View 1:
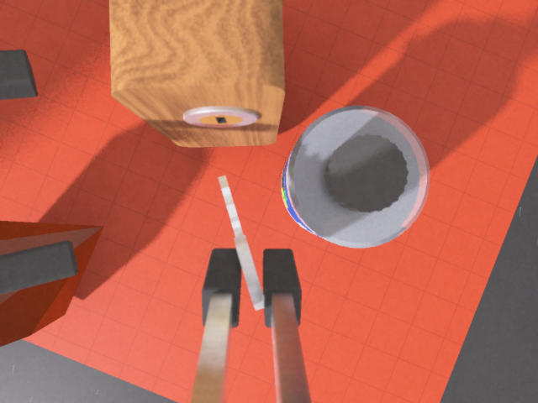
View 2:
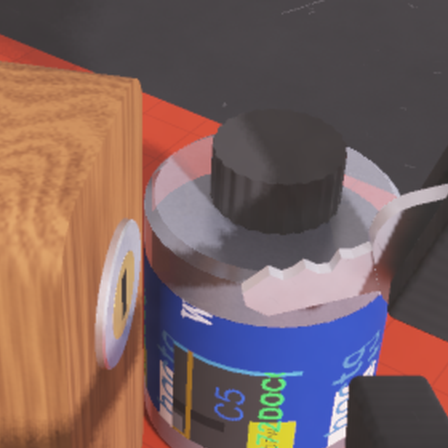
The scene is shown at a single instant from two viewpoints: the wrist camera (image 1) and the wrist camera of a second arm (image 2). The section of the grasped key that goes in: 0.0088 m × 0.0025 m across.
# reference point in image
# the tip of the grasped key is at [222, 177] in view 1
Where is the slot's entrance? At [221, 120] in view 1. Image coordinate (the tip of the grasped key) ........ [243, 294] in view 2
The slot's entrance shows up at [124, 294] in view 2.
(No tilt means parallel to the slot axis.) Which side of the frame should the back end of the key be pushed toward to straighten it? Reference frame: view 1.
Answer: Left
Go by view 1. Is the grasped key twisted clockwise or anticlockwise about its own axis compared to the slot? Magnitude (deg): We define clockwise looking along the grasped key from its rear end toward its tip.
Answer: clockwise, 1°
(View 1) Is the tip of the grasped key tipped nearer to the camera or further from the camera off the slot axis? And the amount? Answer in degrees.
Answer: further, 16°
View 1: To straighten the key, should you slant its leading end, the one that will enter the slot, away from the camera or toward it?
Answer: toward
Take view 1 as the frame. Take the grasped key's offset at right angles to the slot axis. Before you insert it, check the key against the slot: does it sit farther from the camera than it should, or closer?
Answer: Closer
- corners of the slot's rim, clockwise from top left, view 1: [214, 117], [224, 116], [227, 123], [218, 123]
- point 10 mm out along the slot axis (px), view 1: [222, 149]
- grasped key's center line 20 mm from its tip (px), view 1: [239, 235]
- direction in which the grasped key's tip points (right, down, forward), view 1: [-0.30, -0.92, 0.26]
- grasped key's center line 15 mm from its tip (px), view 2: [335, 273]
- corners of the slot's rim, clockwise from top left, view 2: [125, 266], [126, 309], [122, 322], [121, 279]
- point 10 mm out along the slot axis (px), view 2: [183, 303]
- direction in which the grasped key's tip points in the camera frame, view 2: [-0.97, 0.23, 0.06]
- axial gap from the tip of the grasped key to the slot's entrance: 2.0 cm
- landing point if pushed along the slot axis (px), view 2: [123, 276]
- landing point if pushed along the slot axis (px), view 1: [220, 117]
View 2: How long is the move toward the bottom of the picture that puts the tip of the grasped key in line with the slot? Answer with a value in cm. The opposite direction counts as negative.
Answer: 0.3
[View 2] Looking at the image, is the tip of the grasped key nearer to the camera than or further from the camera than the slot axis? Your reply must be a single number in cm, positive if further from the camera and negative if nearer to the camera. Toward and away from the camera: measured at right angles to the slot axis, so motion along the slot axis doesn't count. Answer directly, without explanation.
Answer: -0.3
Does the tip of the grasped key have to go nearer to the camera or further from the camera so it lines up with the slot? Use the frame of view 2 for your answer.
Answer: further
